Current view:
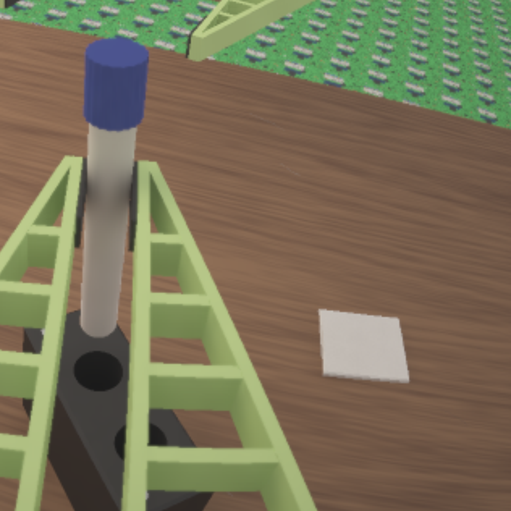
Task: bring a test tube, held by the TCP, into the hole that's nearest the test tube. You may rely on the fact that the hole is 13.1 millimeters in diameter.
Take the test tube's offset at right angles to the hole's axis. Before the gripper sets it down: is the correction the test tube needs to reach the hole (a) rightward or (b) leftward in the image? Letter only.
a
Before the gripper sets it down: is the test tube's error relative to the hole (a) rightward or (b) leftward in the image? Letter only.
b
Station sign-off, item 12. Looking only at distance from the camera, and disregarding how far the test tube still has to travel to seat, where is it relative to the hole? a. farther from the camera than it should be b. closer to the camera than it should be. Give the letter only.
a
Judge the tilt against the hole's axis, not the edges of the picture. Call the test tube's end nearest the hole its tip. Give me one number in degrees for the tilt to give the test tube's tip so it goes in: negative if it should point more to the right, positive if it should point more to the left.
+2°
